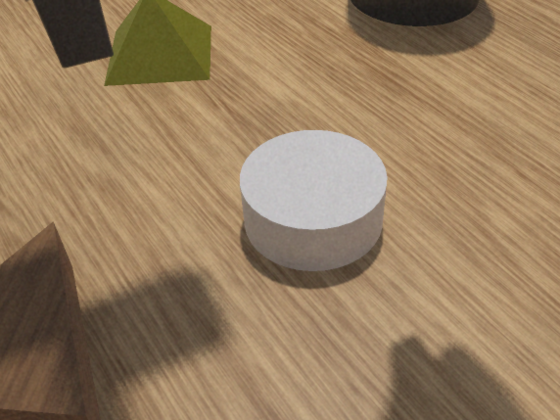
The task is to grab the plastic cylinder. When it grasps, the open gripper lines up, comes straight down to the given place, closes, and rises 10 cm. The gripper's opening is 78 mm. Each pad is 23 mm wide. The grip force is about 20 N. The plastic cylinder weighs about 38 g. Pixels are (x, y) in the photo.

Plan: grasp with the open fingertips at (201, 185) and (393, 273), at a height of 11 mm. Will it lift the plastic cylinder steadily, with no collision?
Yes
